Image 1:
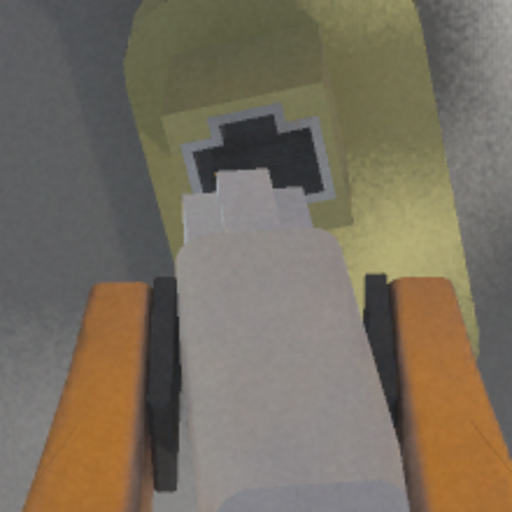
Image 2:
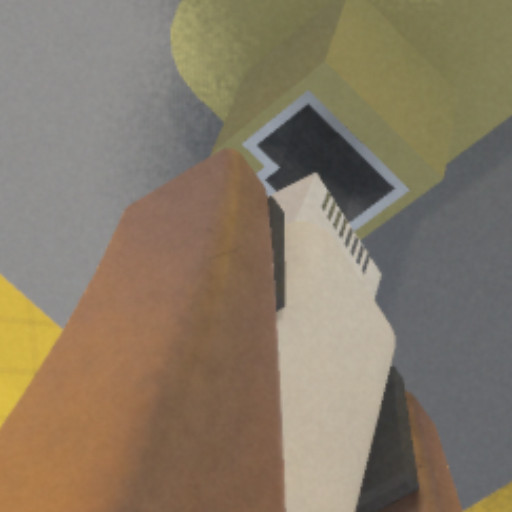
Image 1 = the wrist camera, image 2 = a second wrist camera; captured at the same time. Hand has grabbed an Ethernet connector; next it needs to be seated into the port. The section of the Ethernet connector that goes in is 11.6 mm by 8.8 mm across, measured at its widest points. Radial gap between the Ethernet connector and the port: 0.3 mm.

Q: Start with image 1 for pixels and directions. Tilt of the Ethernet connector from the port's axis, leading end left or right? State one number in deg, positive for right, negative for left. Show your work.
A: Leading end at (242, 219)
30 mm back along its center line: (277, 391)
If it were straight, that would be at (238, 374)
The difference has a component of 39.7 px right
At about 12.1 px/mm, that's 39.7 / 12.1 = 3.3 mm
Its tail end leans asin(3.3 / 30) = 6° that way, so its leading end points left
Final answer: -6
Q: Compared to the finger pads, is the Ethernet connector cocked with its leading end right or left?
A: left
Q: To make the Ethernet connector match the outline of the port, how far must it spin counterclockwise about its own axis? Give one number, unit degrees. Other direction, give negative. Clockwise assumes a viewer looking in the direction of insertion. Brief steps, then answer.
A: Across its leading end, its midline runs from (183, 223) to (302, 215)
Matched to the port, that would run from (184, 234) to (300, 205)
So it's rolled about 12° clockwise
Final answer: 12
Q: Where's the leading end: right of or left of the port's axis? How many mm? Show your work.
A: Leading end at (242, 219), port at (258, 171)
Gap along the axis ≈ 11.0 mm
Pushed straight in, it lands at (244, 174)
Its miss has a component of 14.7 px left
Scale that way ≈ 9.77 px/mm
Offset = 14.7 / 9.77 = 1.5 mm
Final answer: left, 1.5 mm
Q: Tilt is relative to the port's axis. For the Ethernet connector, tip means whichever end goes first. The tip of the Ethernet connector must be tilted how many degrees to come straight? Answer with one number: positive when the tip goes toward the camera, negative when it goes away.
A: -3°
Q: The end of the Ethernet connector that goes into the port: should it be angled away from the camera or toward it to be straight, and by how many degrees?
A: Away from the camera, 3°
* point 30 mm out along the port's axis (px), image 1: (257, 308)
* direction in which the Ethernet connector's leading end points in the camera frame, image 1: [-0.08, -0.54, 0.84]
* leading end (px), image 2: (319, 237)
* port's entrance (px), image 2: (325, 166)
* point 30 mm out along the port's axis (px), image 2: (269, 350)
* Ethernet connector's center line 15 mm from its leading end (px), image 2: (289, 314)
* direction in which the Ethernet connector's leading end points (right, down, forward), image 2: [0.17, -0.36, 0.92]
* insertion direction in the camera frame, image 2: [0.17, -0.47, 0.86]
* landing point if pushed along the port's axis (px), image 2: (336, 177)
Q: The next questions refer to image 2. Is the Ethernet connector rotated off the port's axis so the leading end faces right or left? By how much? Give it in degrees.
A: right, 2°
